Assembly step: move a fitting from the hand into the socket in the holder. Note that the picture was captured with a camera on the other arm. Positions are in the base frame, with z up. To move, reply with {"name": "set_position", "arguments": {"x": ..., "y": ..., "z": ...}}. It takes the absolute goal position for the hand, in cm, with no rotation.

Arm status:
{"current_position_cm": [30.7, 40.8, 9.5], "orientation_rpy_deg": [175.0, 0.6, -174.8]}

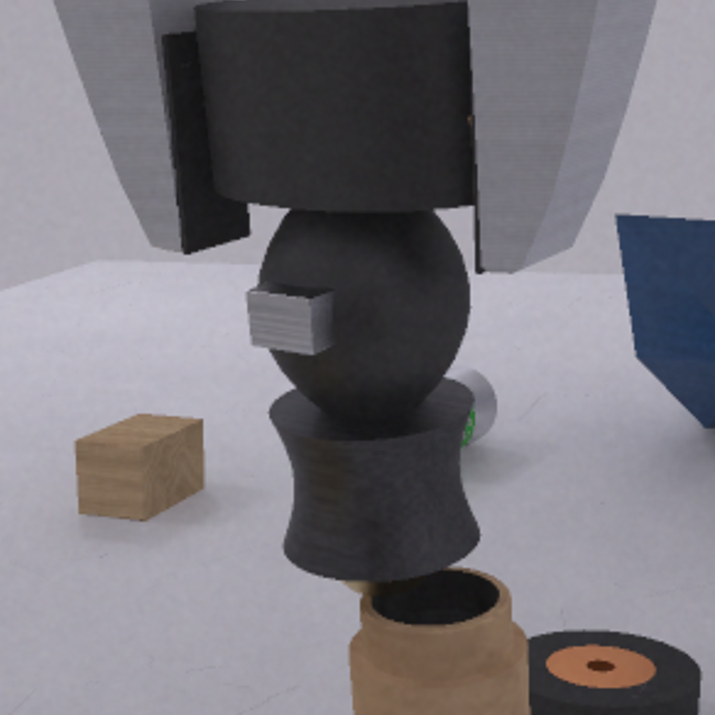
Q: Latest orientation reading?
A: [175.0, 0.6, -174.8]
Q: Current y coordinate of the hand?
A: 40.8
